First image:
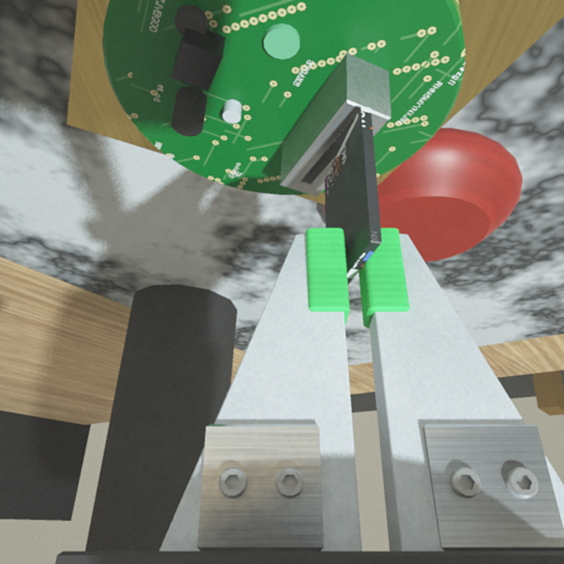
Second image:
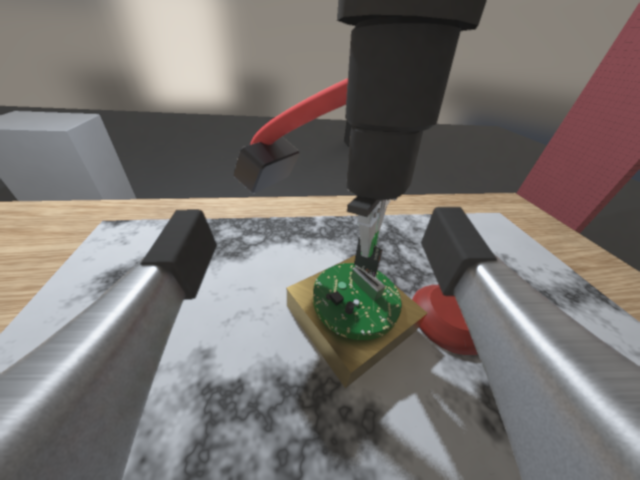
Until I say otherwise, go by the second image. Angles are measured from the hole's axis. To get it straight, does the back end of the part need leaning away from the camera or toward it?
Toward the camera
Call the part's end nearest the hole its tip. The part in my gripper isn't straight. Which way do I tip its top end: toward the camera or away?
Toward the camera.
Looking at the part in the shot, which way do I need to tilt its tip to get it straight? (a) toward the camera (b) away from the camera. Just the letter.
b
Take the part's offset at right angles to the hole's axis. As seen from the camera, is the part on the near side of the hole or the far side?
far
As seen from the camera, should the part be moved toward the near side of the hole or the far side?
near
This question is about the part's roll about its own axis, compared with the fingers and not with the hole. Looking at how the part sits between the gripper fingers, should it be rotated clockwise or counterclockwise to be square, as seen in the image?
Counterclockwise
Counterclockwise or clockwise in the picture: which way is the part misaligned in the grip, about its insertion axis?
clockwise
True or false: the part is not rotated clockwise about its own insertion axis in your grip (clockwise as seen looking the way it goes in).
False
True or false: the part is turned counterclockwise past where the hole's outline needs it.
True
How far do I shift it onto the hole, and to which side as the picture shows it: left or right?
5.1 mm to the right
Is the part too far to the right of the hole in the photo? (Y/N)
N
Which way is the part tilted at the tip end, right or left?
Right
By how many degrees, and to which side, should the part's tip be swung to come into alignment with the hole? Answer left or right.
2.2 degrees, left
